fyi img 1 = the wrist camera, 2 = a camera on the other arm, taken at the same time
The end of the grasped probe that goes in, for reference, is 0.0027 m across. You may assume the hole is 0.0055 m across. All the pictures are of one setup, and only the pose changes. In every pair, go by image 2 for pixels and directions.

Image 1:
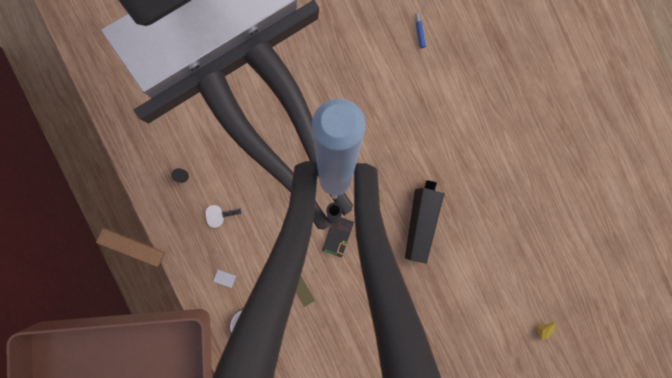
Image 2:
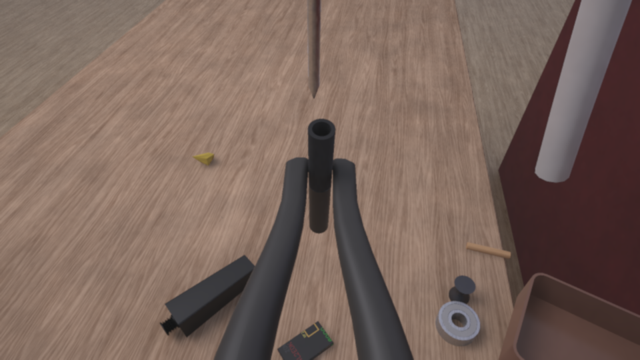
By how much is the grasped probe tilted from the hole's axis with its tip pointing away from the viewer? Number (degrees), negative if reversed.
0
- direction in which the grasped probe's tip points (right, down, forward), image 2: [-0.01, 0.56, 0.83]

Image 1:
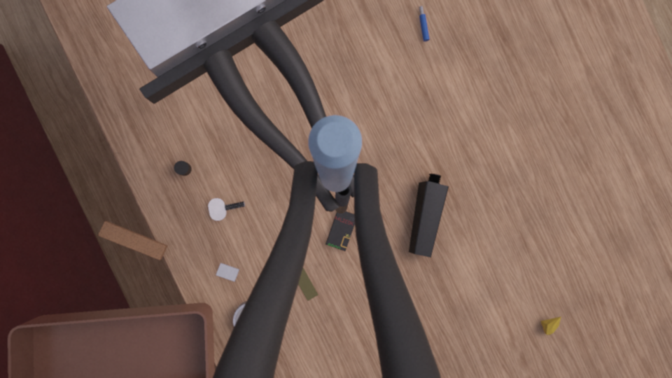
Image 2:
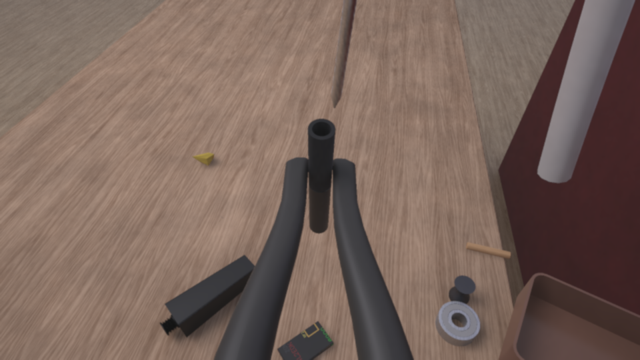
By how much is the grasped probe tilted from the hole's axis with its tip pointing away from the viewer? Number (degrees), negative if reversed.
-4
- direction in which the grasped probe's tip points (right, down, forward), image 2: [-0.08, 0.61, 0.79]

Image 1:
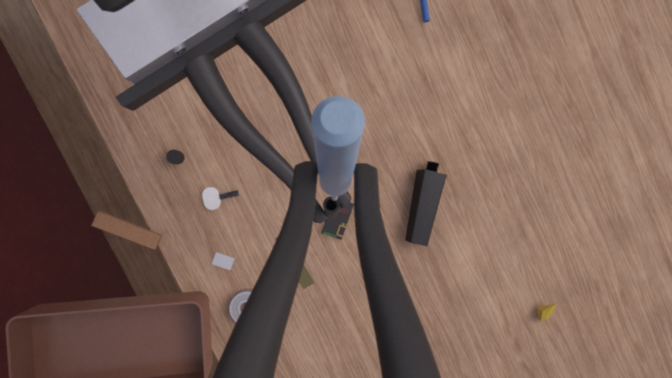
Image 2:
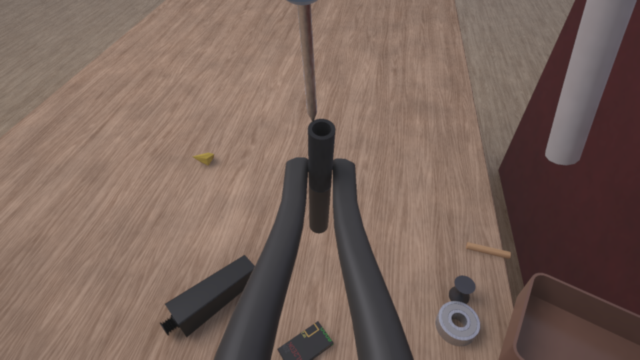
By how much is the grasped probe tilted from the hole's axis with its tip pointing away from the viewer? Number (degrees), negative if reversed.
+3
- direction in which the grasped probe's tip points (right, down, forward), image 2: [0.03, 0.51, 0.86]

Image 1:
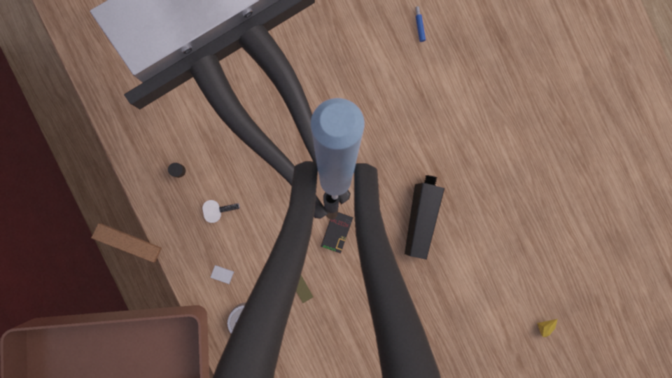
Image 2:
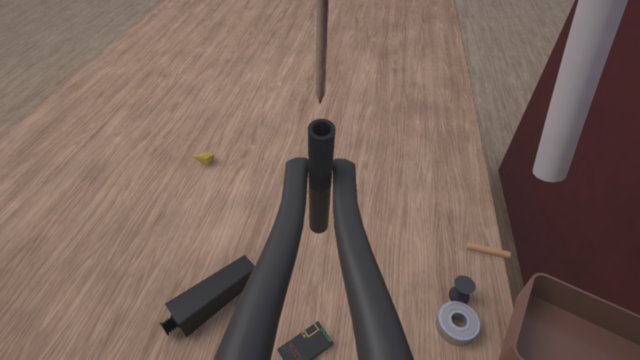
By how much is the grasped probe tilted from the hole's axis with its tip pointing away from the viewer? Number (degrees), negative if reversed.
0
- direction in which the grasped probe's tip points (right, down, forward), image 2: [-0.02, 0.56, 0.83]

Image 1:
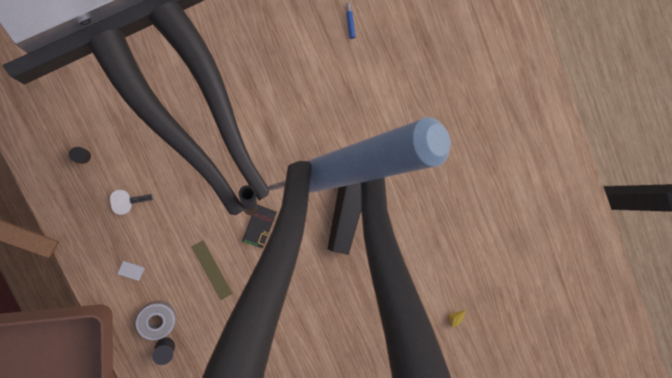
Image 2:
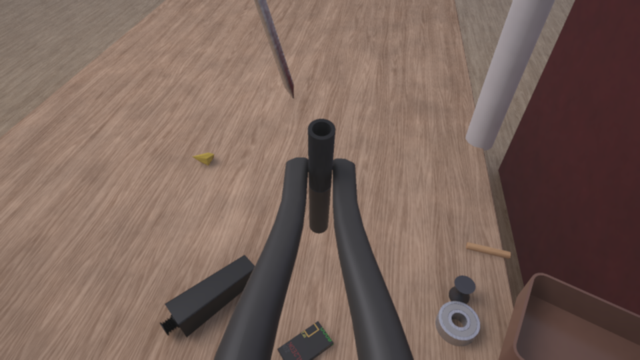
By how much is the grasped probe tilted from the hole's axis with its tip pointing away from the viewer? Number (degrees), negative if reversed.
-14
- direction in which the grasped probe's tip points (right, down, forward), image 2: [0.24, 0.71, 0.66]

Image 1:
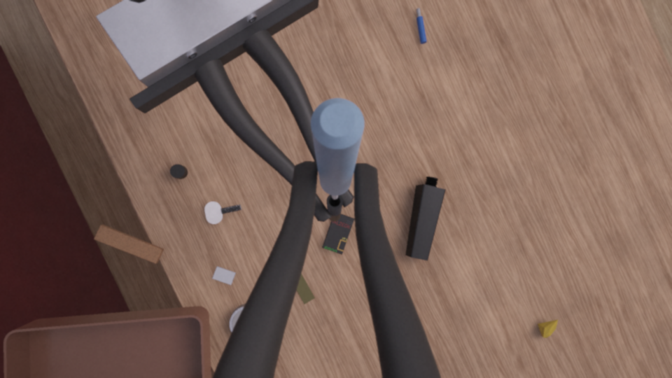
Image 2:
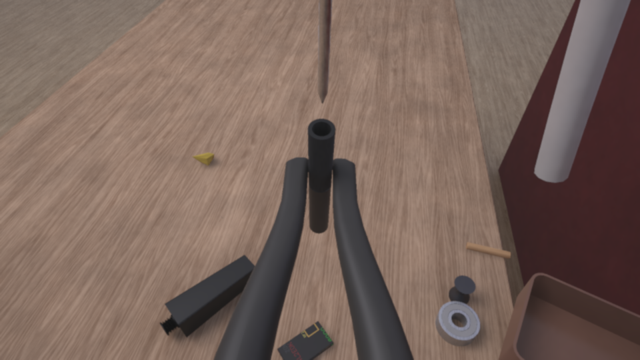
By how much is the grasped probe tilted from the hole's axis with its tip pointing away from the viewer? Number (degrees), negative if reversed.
0
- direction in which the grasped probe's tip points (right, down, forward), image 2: [-0.02, 0.56, 0.83]
